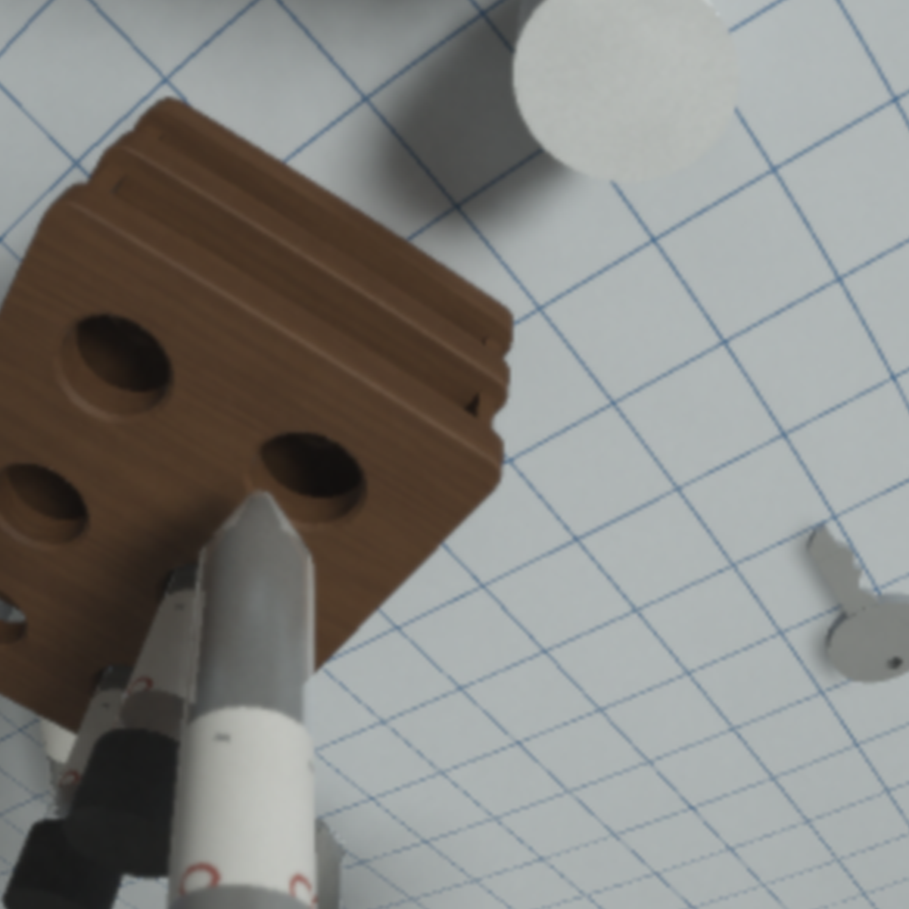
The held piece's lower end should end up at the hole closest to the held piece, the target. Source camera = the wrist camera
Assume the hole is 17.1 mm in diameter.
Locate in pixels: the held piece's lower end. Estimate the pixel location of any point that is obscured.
(259, 500)
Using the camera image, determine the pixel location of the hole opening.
(304, 483)
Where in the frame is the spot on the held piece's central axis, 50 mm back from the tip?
(244, 800)
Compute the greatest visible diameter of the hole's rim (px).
115 px
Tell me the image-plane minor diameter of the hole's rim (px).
88 px
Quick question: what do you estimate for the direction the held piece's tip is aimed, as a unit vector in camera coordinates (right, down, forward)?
[-0.04, -0.66, 0.75]
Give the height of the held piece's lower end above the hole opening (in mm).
9.5 mm
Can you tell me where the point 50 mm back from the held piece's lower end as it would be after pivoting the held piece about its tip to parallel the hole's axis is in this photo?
(157, 790)
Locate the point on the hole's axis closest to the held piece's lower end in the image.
(291, 523)
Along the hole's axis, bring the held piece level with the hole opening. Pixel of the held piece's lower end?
(274, 460)
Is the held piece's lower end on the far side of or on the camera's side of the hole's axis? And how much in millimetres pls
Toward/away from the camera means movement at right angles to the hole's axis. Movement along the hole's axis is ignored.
camera's side, 2.2 mm
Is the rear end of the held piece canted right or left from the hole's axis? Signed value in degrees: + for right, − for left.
11
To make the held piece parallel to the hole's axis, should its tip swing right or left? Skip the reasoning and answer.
right
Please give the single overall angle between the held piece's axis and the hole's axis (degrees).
11°
